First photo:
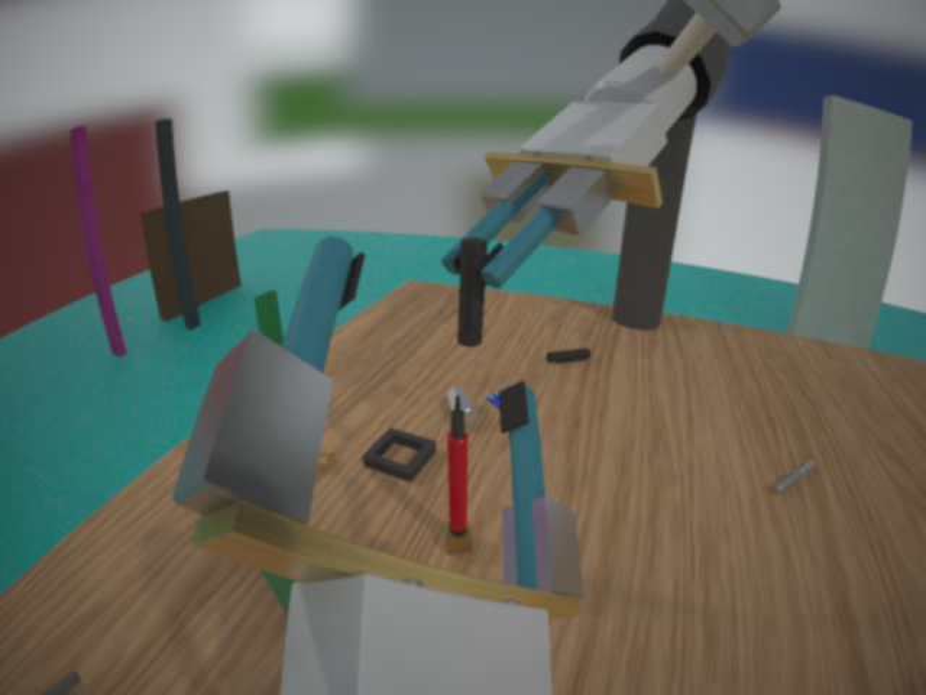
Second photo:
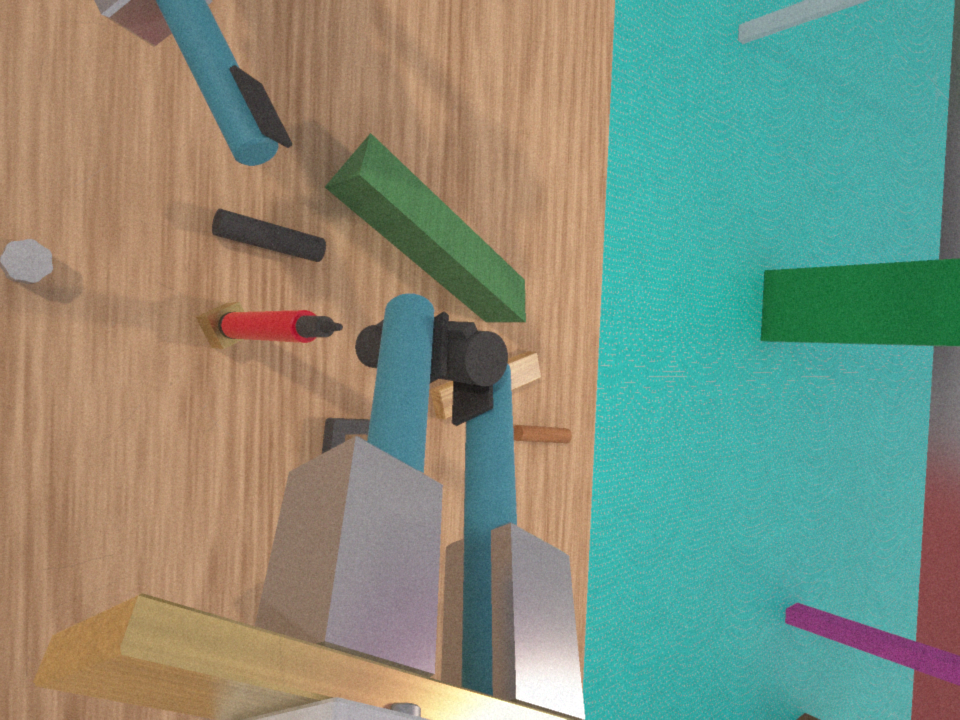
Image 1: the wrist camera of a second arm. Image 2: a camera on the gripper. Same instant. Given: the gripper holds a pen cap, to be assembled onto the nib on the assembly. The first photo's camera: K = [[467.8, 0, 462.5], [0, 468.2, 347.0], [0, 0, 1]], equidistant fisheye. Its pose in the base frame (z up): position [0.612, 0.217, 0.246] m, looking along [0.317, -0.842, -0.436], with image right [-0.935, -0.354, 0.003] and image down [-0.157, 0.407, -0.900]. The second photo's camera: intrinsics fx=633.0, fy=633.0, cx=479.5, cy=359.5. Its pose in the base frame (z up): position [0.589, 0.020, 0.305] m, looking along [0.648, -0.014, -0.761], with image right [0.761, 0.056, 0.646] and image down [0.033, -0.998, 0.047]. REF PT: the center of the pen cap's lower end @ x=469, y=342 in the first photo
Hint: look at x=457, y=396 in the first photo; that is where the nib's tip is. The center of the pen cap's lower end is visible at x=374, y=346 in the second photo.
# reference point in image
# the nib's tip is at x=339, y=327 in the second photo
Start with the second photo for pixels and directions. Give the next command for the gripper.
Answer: Move the pen cap 5.5 mm toward the top of the picture and 4.4 mm to the far side. Then push it straight on.
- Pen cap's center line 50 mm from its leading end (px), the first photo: x=474, y=242
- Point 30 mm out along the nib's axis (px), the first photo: x=457, y=344
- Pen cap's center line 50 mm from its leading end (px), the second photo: x=484, y=358
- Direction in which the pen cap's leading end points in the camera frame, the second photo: [-0.63, -0.07, 0.78]
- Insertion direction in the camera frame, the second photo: [-0.65, -0.05, 0.76]
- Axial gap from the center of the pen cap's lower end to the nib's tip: 29.4 mm
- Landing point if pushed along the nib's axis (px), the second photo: x=326, y=343
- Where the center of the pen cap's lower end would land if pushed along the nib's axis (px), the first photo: x=469, y=392

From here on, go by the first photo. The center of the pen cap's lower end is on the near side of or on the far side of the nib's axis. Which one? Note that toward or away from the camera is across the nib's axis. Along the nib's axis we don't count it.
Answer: Far side

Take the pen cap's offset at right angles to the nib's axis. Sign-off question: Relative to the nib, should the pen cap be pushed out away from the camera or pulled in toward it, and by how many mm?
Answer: In toward the camera, 3.7 mm
